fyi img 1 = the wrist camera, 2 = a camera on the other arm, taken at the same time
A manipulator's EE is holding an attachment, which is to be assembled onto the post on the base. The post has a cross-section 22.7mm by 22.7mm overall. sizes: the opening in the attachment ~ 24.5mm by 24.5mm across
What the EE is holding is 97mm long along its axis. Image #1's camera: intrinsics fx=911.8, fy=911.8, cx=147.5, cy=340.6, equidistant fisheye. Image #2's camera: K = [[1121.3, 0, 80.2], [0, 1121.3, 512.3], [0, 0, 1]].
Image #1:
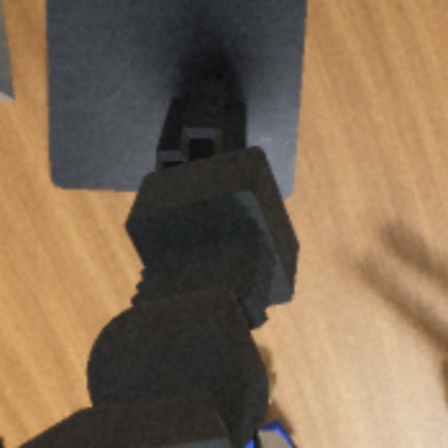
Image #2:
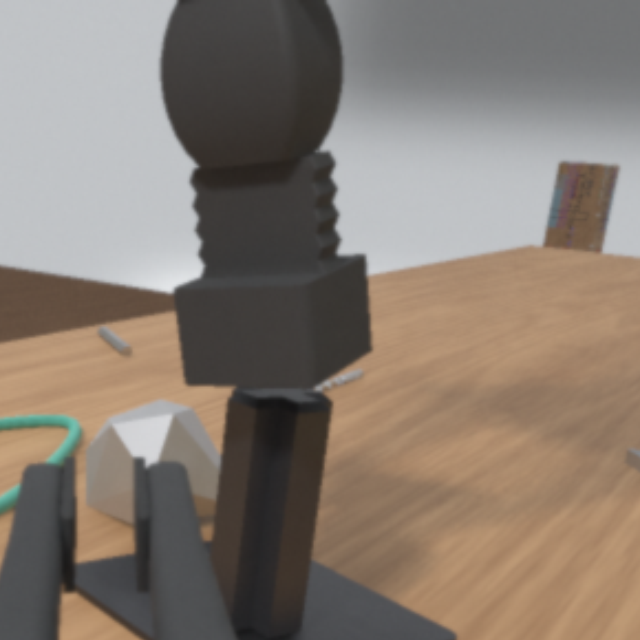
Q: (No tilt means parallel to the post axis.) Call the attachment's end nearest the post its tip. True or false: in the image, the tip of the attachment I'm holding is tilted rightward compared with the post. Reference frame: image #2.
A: True
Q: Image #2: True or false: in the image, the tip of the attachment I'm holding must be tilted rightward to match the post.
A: False
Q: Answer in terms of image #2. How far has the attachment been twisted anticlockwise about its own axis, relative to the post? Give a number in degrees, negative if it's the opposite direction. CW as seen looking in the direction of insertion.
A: +22
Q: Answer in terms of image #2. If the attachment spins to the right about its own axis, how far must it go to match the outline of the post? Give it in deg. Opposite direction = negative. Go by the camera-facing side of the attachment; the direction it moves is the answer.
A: -22
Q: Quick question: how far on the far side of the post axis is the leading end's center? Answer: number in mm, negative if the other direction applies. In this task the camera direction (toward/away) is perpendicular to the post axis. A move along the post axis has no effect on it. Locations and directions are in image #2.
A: -9
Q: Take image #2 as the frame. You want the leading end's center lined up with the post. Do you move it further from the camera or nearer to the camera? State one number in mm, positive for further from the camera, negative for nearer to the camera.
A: +9
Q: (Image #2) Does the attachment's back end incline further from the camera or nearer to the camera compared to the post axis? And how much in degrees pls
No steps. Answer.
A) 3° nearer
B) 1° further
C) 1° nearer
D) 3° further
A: A
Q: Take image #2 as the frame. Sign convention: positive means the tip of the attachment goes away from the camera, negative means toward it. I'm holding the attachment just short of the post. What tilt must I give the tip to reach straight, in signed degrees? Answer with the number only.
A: -3
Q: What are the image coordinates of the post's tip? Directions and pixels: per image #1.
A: (200, 174)
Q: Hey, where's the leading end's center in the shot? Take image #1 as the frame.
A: (222, 212)
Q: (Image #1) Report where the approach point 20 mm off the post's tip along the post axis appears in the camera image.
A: (196, 203)
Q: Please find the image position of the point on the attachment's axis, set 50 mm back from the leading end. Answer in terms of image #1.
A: (188, 345)
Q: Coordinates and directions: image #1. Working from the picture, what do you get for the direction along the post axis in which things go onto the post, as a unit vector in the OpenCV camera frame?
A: [0.10, -0.50, 0.86]
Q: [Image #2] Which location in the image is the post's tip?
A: (281, 391)
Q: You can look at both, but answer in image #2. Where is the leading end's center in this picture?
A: (279, 367)
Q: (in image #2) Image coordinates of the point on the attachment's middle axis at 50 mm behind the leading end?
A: (256, 124)
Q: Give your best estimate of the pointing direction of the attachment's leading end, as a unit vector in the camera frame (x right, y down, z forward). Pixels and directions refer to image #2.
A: [0.15, 0.93, 0.34]
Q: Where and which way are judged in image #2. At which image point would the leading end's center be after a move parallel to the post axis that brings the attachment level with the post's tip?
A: (275, 399)
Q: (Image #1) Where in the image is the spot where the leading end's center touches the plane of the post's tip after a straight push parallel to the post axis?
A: (223, 202)
